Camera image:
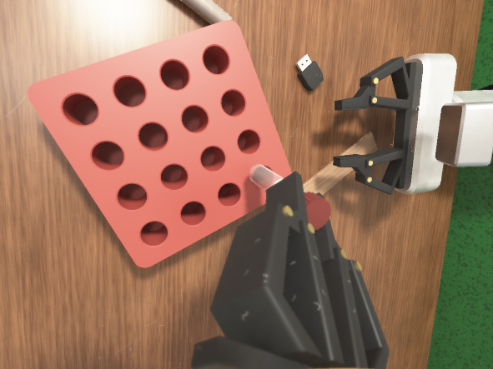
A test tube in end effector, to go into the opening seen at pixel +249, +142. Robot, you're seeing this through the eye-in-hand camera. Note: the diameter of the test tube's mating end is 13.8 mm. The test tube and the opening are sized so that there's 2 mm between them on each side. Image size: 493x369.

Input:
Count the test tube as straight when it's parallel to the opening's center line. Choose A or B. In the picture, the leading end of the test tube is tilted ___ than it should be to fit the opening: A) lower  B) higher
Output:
B
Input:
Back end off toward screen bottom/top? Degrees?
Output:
Toward screen bottom, 7°
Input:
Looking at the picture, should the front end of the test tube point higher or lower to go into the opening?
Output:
lower
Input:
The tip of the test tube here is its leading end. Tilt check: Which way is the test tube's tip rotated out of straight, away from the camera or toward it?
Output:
The tip is rotated 4° toward the camera.
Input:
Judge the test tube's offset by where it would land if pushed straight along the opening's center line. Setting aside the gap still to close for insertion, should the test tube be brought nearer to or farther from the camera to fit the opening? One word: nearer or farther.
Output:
nearer
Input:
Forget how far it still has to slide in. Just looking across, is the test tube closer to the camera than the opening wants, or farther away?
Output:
farther away
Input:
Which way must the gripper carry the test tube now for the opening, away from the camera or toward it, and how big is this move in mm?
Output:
Toward the camera, 7 mm.
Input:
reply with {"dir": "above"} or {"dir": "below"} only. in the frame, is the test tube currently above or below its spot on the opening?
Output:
{"dir": "below"}
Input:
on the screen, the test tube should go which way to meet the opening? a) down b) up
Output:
b
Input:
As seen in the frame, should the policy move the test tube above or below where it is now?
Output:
Above
